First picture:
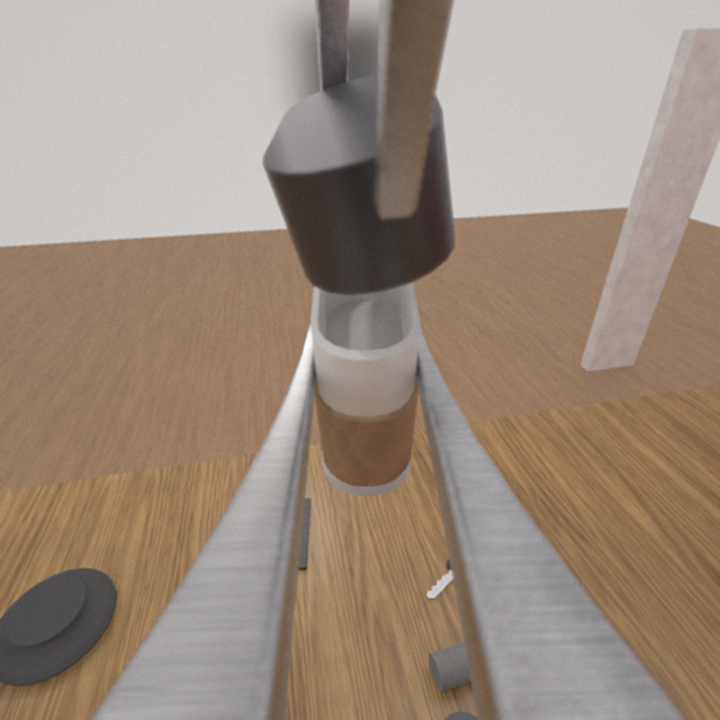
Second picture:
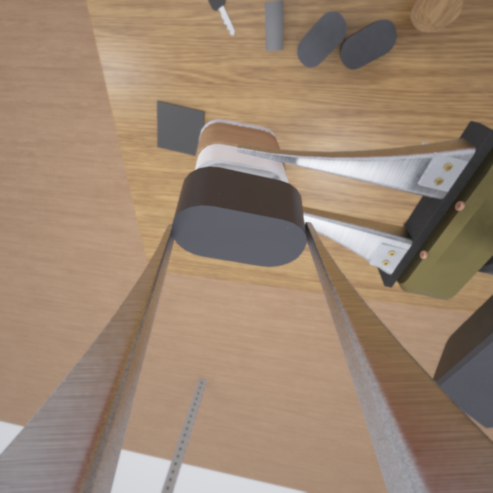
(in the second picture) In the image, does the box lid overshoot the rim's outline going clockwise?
Yes.
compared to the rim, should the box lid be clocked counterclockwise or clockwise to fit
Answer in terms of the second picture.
counterclockwise
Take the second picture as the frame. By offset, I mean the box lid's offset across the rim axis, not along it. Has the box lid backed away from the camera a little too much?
No
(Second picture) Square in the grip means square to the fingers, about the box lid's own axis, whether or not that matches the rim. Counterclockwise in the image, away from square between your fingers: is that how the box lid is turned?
No
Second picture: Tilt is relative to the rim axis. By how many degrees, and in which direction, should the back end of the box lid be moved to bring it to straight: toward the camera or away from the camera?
12°, toward the camera
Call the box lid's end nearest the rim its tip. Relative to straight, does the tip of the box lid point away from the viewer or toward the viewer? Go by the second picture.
toward
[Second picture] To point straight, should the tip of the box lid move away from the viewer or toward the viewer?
away
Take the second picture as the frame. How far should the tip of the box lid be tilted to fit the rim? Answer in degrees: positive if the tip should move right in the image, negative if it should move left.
-5°
